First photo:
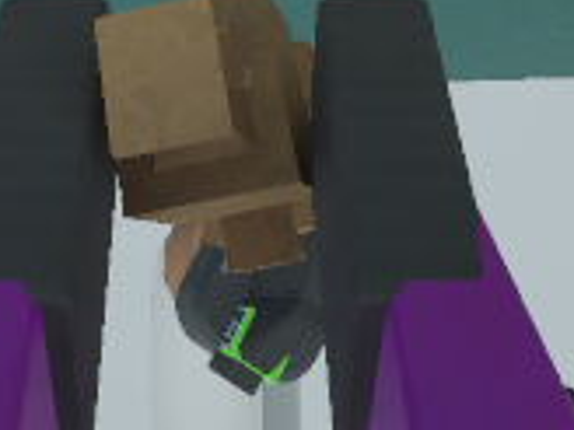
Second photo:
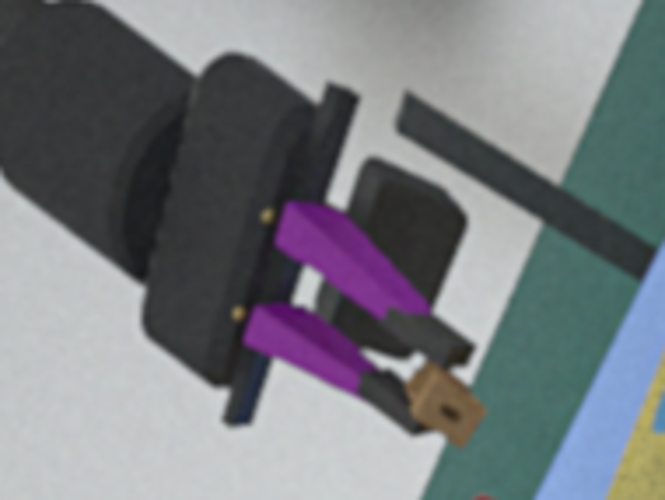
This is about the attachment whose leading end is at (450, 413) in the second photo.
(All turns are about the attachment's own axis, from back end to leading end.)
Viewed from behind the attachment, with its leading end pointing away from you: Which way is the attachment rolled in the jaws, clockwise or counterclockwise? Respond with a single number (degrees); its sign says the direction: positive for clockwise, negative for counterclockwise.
-10.1

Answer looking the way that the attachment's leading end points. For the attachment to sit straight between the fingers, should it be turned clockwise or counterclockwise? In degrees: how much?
clockwise, 10.1 degrees
